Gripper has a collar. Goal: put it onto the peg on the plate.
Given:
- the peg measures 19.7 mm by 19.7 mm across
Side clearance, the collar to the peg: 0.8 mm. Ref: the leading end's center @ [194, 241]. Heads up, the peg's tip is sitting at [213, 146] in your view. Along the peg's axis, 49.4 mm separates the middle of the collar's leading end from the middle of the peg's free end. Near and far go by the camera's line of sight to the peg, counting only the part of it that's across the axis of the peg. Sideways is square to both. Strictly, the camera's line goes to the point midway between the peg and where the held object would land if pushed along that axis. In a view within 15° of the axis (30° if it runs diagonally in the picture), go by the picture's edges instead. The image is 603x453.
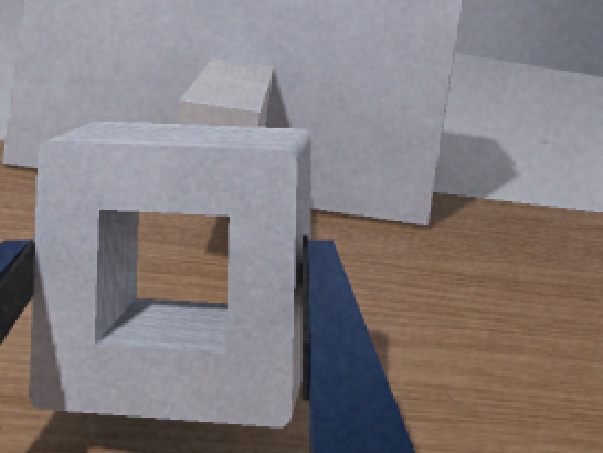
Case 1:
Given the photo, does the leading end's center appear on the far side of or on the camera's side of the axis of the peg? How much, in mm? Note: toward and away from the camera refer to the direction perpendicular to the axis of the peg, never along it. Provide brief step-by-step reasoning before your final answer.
Leading end at [194, 241], peg at [213, 146]
Gap along the axis ≈ 49.4 mm
Pushed straight on, it lands at [224, 163]
Its miss has a component of 12.1 px away from the camera
Scale that way ≈ 4.09 px/mm
Offset = 12.1 / 4.09 = 3.0 mm
Final answer: 3.0 mm to the far side
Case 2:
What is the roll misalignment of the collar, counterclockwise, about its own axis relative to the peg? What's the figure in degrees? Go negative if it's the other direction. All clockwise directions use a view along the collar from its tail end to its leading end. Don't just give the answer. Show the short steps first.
Across its leading end, its midline runs from [82, 235] to [309, 248]
Matched to the peg, that would run from [84, 220] to [308, 263]
So it's rolled about 8° counterclockwise
Final answer: 8
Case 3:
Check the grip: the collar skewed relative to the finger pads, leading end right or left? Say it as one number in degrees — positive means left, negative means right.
-8
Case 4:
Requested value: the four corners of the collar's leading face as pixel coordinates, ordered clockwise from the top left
[86, 120], [312, 129], [307, 368], [78, 353]
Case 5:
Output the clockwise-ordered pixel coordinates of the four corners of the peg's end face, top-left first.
[179, 100], [260, 112], [248, 191], [167, 180]
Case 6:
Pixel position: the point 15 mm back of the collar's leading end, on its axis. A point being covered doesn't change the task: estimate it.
[171, 269]
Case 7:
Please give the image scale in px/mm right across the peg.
4.1
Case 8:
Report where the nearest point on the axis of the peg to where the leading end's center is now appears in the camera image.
[180, 218]
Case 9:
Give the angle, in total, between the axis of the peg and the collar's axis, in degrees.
8
